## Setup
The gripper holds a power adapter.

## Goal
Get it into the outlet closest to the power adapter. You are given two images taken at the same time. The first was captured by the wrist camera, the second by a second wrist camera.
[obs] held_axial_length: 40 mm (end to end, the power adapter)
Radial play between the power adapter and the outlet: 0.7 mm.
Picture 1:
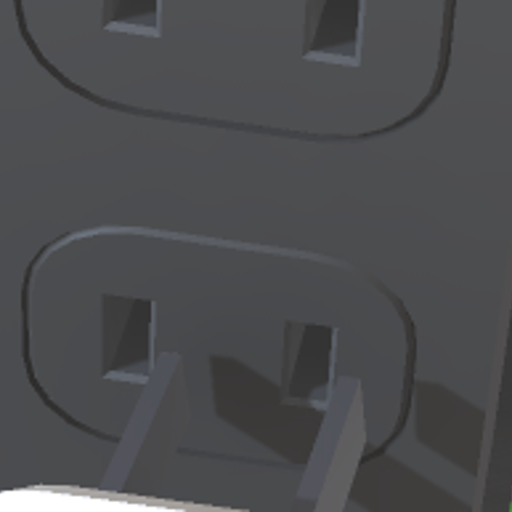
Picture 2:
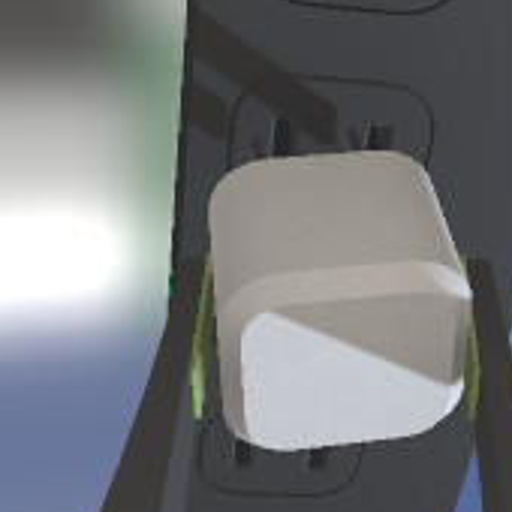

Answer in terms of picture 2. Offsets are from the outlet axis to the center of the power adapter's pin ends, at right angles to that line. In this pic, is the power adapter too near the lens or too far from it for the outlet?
Too near
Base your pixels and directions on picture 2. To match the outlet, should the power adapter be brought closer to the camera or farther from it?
Farther
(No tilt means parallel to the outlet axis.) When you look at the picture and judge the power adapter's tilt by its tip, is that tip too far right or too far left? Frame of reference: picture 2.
The tip is too far left.
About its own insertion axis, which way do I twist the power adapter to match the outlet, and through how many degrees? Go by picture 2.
Clockwise, through 7 degrees.
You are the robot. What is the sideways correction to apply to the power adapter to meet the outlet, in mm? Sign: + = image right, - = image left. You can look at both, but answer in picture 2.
+3.7 mm
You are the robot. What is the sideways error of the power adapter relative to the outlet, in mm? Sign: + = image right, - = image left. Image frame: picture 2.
-3.7 mm
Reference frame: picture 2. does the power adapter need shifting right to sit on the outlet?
yes
